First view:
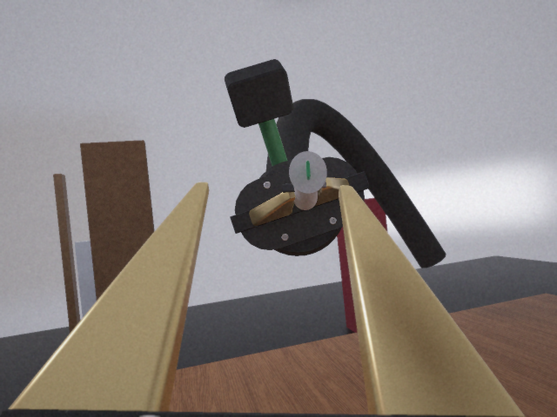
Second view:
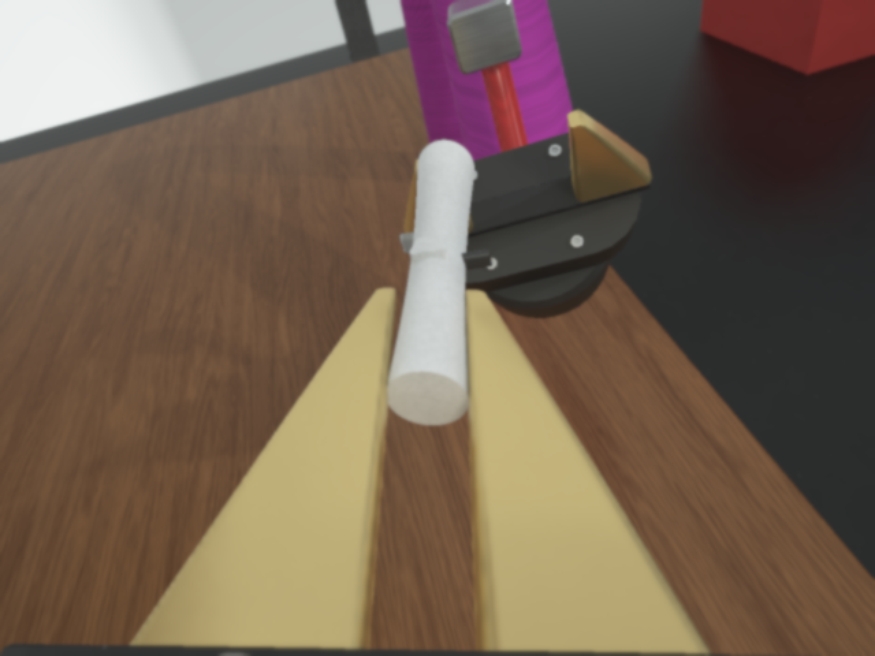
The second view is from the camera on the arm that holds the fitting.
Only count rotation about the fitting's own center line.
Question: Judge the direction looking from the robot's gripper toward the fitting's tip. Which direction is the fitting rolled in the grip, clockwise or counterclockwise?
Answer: Counterclockwise
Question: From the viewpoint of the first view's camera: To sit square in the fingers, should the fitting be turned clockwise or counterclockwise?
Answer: Counterclockwise
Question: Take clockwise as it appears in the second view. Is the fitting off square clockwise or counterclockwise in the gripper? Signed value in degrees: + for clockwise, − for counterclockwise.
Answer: -15
